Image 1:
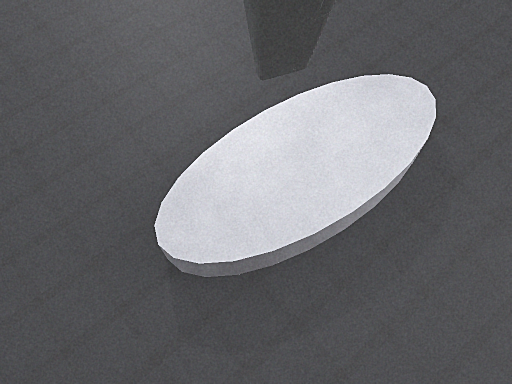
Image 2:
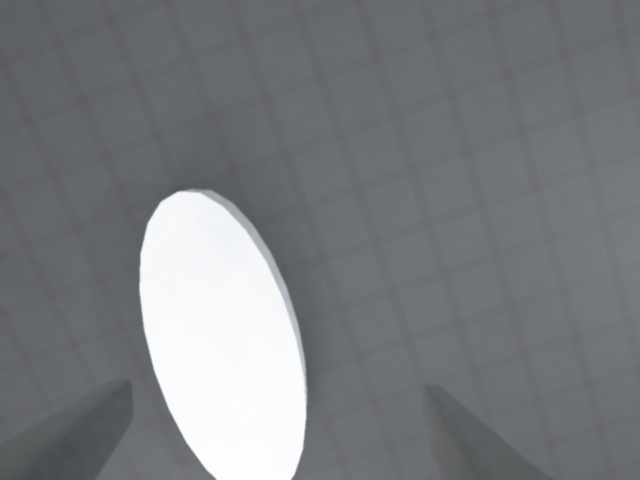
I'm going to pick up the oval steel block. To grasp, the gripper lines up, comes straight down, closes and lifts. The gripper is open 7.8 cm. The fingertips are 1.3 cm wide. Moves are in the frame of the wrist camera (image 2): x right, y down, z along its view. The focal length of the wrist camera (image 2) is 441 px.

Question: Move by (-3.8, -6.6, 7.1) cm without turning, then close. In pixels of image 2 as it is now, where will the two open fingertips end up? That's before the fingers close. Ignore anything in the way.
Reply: (114, 187) and (296, 191)

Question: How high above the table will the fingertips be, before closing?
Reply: 0.8 cm

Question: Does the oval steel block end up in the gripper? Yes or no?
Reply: No

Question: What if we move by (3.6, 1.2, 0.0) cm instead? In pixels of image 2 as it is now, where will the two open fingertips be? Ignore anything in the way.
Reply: (267, 443) and (557, 448)
